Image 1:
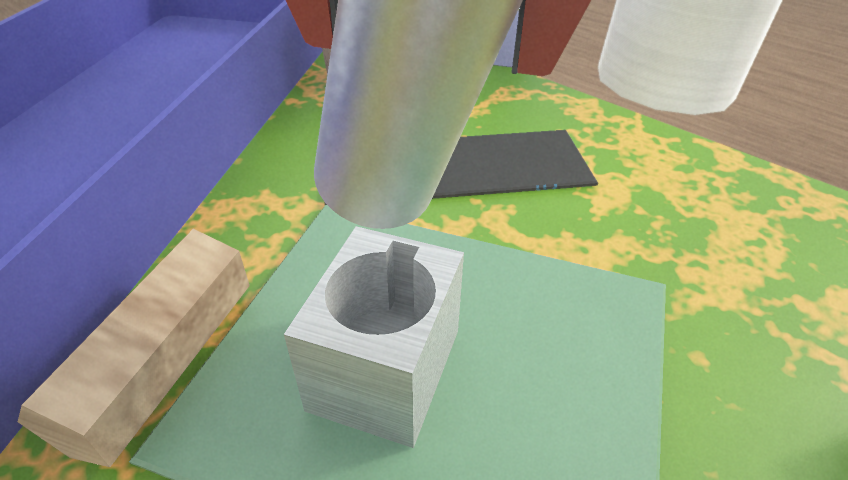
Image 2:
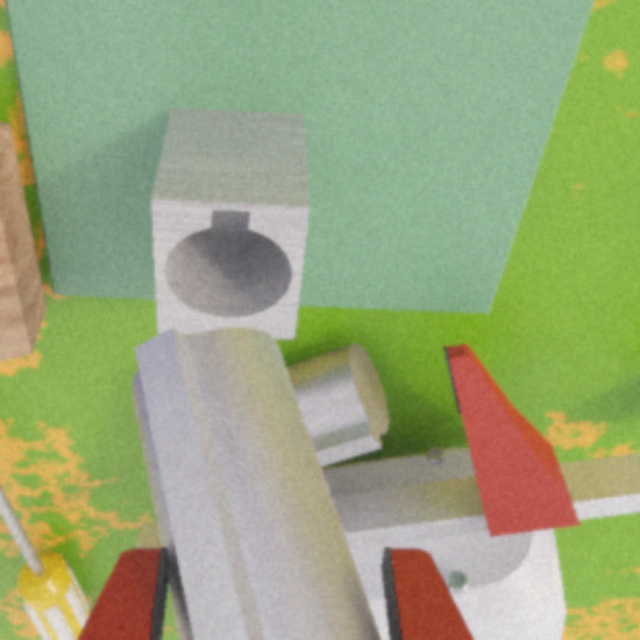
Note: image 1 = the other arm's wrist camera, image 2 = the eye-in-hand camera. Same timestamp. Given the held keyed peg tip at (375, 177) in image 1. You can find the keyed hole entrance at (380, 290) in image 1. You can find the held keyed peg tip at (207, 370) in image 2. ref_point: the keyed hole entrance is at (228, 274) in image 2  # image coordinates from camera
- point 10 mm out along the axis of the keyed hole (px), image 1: (378, 255)
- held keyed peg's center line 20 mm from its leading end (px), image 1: (398, 99)
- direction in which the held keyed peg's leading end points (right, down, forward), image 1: [-0.25, 0.52, 0.82]
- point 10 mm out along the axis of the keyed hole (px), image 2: (225, 317)
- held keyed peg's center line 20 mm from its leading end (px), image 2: (244, 507)
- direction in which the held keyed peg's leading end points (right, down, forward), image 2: [-0.31, -0.68, 0.66]
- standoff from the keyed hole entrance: 24.9 mm
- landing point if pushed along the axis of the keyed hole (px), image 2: (218, 253)
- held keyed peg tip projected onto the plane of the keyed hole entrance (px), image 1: (381, 271)

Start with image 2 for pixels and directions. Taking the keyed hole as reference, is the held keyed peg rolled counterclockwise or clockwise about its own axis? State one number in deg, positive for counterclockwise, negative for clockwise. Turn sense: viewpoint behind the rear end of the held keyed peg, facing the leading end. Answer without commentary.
+31

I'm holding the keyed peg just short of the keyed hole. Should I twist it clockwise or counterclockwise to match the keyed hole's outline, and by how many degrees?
Clockwise, 31 degrees.

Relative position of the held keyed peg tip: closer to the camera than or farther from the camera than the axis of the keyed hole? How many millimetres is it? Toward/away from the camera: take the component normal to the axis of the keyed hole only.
5.0 mm closer

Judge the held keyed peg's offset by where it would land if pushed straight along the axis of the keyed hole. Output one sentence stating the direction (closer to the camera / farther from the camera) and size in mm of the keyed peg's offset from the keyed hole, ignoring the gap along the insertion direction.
The keyed peg is 5.0 mm closer to the camera.

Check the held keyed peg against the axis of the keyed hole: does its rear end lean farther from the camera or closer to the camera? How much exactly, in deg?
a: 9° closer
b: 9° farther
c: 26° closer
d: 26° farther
b

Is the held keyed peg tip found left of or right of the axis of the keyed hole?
left

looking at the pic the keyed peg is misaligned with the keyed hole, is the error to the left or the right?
to the left

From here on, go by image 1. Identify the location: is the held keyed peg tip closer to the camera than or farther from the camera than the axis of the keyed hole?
farther

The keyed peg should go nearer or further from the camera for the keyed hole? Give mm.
Nearer, 5.5 mm.

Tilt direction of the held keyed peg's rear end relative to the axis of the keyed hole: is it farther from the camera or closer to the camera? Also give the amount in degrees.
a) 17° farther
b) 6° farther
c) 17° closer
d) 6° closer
c

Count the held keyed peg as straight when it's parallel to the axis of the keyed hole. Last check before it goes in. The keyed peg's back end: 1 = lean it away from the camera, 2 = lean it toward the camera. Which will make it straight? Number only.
1
